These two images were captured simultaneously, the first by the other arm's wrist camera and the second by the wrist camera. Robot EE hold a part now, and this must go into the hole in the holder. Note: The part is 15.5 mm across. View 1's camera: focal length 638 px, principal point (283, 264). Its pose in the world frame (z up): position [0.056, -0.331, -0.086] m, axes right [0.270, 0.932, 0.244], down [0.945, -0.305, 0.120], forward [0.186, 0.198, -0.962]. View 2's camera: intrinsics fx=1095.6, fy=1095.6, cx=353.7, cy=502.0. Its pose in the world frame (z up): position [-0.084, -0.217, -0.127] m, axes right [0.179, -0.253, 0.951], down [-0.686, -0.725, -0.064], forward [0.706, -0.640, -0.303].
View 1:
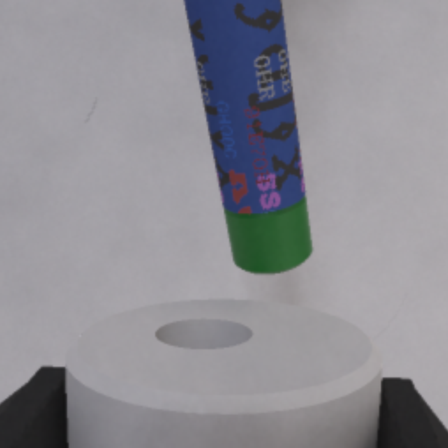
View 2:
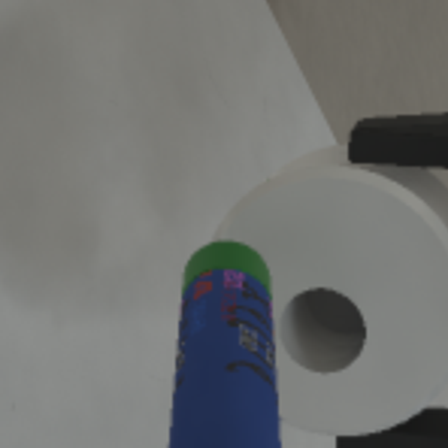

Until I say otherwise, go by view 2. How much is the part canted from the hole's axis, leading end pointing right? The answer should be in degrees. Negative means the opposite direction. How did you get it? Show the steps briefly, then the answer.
Leading end at (227, 279)
50 mm back along its center line: (225, 431)
If it were straight, that would be at (132, 371)
The difference has a component of 83.2 px right
At about 6.91 px/mm, that's 83.2 / 6.91 = 12.0 mm
Its rear end leans asin(12.0 / 50) = 14° that way, so its leading end points left
=> -14
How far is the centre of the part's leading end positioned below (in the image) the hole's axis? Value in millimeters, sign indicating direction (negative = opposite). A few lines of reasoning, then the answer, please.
Leading end at (227, 279), hole at (322, 331)
Gap along the axis ≈ 10.4 mm
Pushed straight in, it lands at (241, 264)
Its miss has a component of 63.0 px up in the image
Scale that way ≈ 5.21 px/mm
Offset = 63.0 / 5.21 = 12.1 mm
=> -12.1
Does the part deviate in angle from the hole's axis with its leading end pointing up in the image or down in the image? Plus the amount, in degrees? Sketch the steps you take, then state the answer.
Leading end at (227, 279)
50 mm back along its center line: (225, 431)
If it were straight, that would be at (132, 371)
The difference has a component of 60.9 px down in the image
At about 6.72 px/mm, that's 60.9 / 6.72 = 9.1 mm
Its rear end leans asin(9.1 / 50) = 10° that way, so its leading end points up in the image
=> Up, 10°
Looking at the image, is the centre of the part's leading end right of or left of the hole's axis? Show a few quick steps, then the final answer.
Leading end at (227, 279), hole at (322, 331)
Gap along the axis ≈ 10.4 mm
Pushed straight in, it lands at (241, 264)
Its miss has a component of 79.0 px left
Scale that way ≈ 5.2 px/mm
Offset = 79.0 / 5.2 = 15.2 mm
=> Left
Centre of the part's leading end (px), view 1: (273, 258)
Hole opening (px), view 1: (204, 332)
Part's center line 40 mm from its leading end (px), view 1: (239, 42)
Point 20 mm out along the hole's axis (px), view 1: (205, 217)
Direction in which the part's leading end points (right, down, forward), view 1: [0.13, 0.89, 0.44]
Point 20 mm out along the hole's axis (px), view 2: (301, 365)
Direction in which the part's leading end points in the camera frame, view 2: [-0.09, -0.59, 0.80]
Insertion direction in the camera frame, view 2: [0.16, -0.44, 0.89]
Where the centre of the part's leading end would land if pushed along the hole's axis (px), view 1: (271, 309)
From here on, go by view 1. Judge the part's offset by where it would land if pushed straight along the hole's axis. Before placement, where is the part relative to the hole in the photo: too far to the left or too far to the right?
It's too far to the right.
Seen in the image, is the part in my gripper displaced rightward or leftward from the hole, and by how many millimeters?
Rightward, 12.2 mm
